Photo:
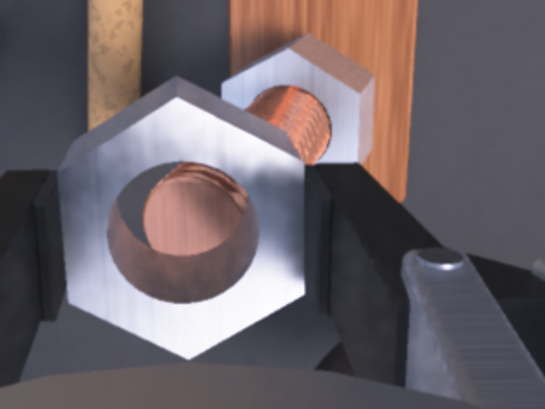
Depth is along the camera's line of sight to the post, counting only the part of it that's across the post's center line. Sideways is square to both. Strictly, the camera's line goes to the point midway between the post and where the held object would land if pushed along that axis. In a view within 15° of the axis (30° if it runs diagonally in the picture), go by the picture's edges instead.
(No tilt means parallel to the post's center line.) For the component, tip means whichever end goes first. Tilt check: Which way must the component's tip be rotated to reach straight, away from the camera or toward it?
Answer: The tip must be rotated 21° toward the camera.
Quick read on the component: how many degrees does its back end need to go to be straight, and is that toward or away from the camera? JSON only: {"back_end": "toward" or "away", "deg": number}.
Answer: {"back_end": "away", "deg": 21}
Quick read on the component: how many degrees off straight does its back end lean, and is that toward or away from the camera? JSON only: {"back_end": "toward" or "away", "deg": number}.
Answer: {"back_end": "toward", "deg": 21}
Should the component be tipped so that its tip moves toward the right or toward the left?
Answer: Its tip should move toward the right.
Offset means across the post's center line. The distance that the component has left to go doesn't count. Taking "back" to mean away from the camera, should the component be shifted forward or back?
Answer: back
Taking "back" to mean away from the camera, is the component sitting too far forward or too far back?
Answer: too far forward
